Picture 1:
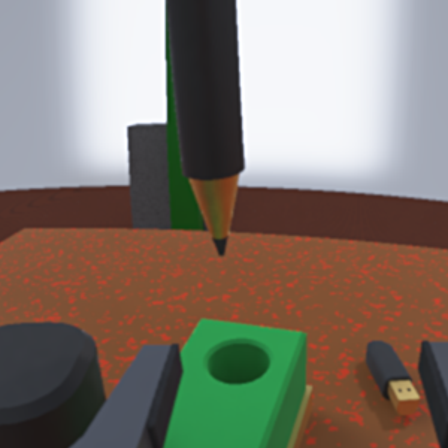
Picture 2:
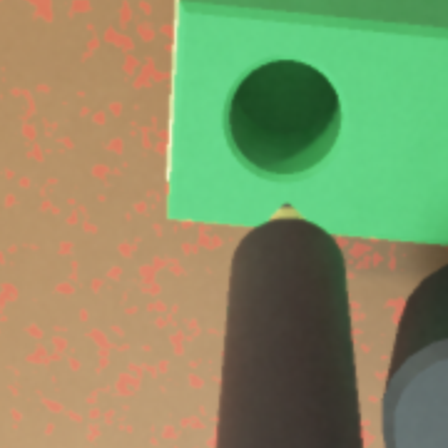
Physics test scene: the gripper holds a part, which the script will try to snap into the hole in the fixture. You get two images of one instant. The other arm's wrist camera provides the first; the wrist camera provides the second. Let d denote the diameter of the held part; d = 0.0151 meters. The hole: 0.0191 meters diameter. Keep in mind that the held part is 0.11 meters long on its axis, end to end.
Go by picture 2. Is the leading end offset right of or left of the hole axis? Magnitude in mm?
0.1 mm right

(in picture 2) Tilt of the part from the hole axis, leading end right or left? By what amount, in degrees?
0 degrees

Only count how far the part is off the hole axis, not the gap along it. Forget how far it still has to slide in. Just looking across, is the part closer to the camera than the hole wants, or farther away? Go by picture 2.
farther away

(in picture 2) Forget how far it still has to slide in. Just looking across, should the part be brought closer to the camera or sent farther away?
closer
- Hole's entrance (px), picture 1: (238, 360)
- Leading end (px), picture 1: (221, 255)
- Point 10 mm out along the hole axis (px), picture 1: (235, 333)
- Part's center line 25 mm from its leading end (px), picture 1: (213, 163)
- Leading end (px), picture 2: (287, 207)
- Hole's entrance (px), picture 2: (285, 120)
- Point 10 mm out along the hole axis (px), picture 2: (285, 139)
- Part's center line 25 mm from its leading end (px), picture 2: (287, 277)
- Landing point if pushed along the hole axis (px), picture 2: (286, 131)
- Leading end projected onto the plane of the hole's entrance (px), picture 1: (232, 360)

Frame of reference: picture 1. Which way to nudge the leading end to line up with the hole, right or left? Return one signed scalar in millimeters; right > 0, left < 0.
1.7

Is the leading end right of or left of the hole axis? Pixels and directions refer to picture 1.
Left
